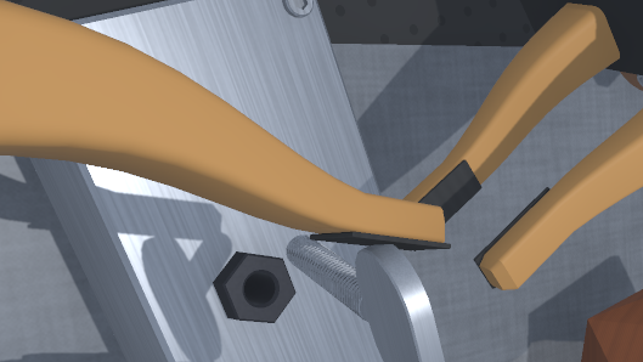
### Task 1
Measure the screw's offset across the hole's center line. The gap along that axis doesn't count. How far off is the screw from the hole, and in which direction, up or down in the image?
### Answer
8.5 mm up
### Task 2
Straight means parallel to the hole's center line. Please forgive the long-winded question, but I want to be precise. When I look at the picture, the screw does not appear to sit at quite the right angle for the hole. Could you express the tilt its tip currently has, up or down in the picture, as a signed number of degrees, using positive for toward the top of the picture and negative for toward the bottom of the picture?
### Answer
+13°
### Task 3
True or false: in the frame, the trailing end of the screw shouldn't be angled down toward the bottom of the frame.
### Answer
True
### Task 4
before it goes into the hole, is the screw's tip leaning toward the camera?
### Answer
no
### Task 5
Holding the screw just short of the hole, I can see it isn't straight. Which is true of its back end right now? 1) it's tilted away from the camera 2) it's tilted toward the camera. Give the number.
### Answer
2
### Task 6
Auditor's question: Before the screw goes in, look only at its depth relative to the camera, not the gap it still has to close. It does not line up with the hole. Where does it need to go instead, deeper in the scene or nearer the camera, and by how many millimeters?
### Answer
Deeper in the scene, 6.6 mm
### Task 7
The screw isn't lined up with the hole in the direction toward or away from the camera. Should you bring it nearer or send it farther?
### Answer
Farther
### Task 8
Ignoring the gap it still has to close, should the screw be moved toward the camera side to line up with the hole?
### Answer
No
